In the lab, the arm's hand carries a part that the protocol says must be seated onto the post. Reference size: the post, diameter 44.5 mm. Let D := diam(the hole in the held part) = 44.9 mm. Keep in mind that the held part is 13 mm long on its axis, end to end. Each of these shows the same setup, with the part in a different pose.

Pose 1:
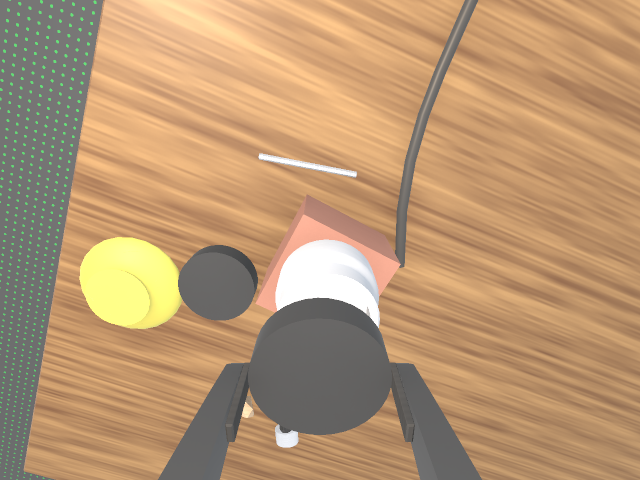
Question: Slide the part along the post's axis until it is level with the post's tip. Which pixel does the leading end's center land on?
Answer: [320, 323]

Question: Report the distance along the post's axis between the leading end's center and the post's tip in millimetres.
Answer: 20 mm

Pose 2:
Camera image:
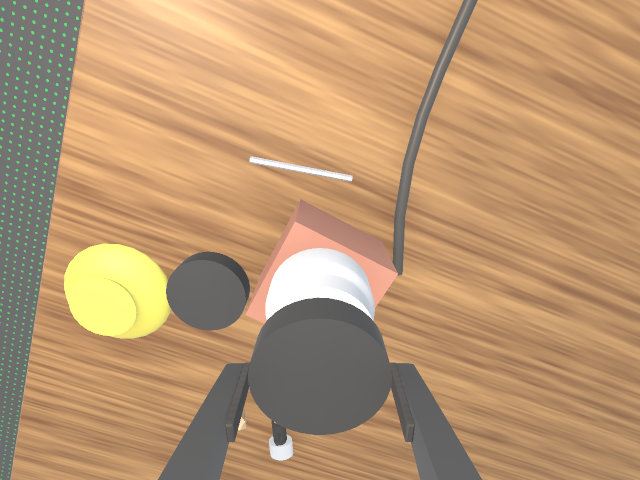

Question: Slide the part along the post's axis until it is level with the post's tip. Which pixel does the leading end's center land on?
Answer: [320, 337]

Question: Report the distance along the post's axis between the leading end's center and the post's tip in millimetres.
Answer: 11 mm

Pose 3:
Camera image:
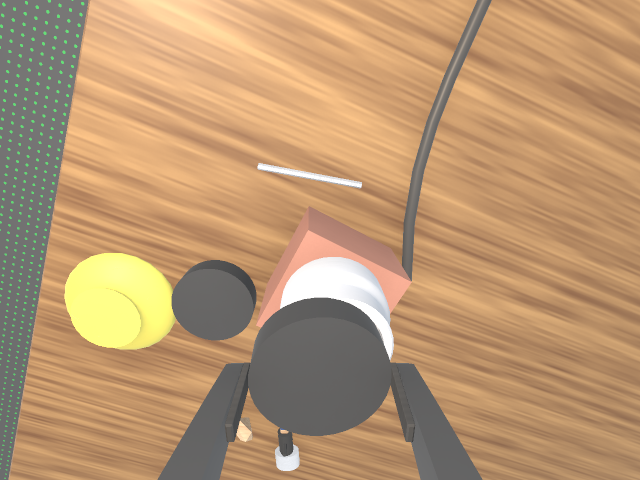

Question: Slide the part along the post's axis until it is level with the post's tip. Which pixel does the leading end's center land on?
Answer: [318, 344]

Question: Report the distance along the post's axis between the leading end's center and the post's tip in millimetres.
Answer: 6 mm

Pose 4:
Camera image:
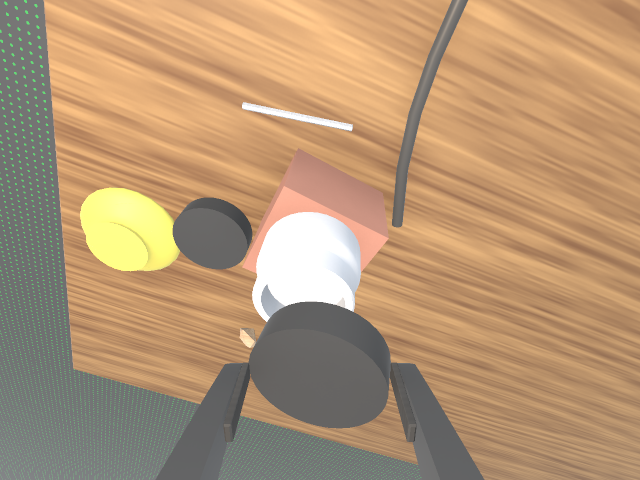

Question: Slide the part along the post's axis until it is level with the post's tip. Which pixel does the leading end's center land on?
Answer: [328, 304]

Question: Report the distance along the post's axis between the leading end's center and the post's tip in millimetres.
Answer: 24 mm

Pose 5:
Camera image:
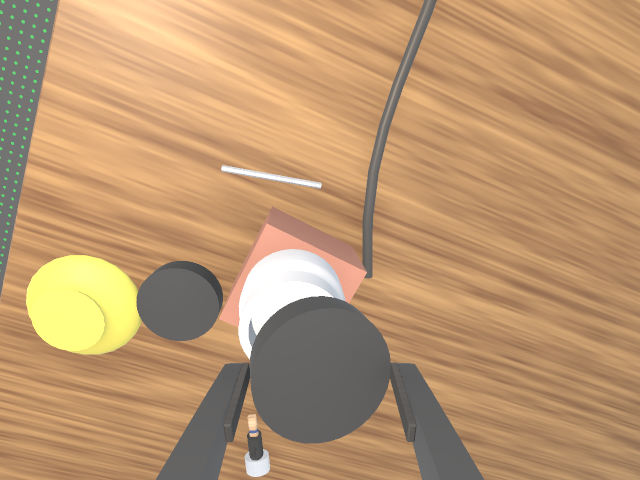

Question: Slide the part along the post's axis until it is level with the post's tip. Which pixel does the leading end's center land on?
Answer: [313, 336]

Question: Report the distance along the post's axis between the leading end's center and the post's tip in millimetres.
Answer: 15 mm
